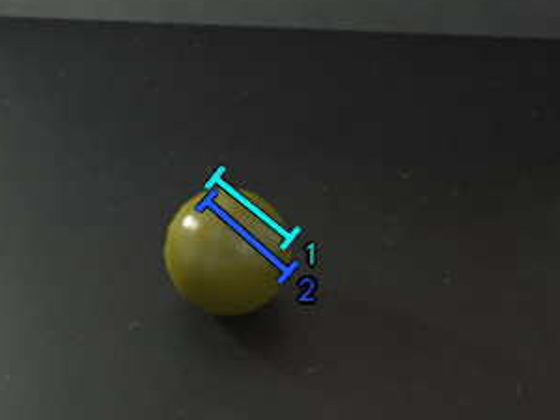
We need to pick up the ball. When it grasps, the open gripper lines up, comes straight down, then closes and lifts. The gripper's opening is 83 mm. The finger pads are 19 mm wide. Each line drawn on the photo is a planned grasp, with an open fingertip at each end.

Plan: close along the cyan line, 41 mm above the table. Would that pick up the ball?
No
